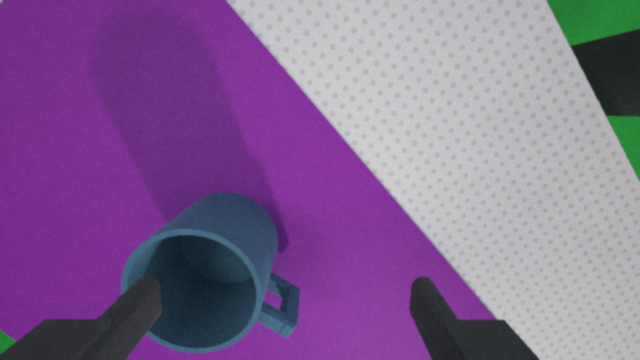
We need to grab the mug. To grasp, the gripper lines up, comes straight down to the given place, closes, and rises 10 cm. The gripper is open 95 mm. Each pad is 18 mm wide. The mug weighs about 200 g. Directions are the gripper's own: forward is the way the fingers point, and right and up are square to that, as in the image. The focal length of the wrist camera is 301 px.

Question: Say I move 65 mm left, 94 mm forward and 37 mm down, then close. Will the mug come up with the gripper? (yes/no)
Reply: yes
